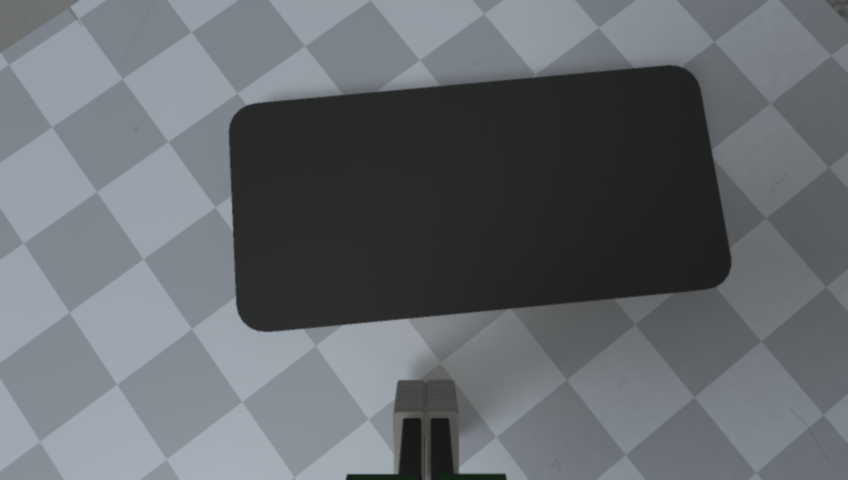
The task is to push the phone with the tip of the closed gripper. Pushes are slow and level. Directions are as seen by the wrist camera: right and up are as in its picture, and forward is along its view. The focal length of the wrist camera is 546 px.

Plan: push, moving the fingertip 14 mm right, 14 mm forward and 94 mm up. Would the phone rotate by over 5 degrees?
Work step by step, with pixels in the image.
The push goes from (425, 412) to (466, 128).
In the image, it goes mostly up.
The center of mass is at (473, 196).
The push's line passes left of the center of mass.
Pushing up, left of the center of mass, turns it clockwise.
Answer: Yes.
